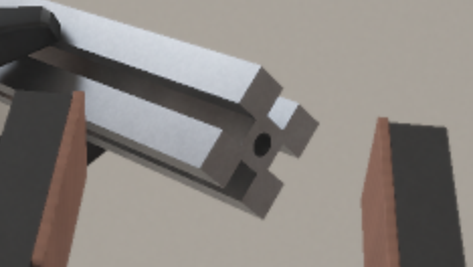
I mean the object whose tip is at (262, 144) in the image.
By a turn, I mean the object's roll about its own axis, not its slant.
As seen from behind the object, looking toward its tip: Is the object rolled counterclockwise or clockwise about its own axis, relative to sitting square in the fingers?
clockwise
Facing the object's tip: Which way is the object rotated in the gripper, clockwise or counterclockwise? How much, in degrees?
15° counterclockwise
